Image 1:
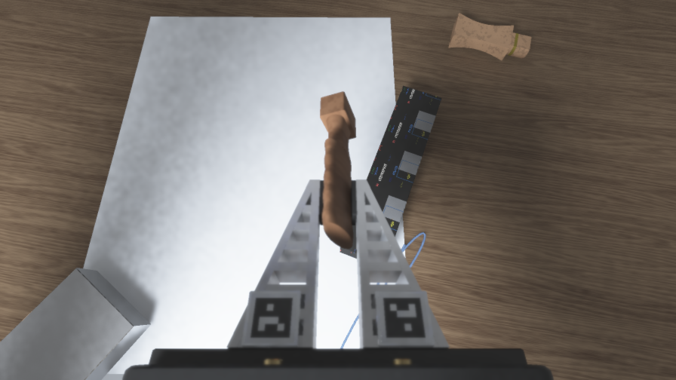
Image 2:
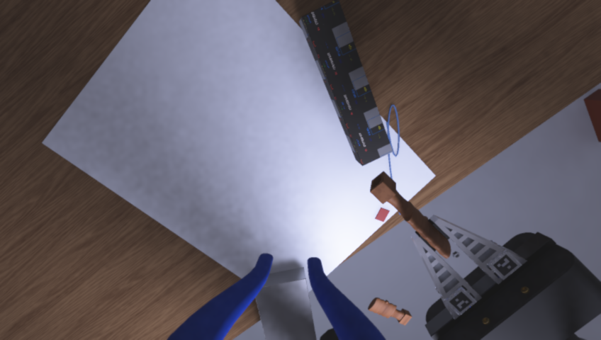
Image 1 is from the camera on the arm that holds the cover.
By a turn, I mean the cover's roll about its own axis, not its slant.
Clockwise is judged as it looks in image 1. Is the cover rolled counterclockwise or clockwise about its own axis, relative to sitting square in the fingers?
counterclockwise

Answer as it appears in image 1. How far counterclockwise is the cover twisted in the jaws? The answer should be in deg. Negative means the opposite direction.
19

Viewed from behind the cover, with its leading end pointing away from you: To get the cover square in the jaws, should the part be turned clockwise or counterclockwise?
clockwise

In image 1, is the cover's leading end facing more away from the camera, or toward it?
away
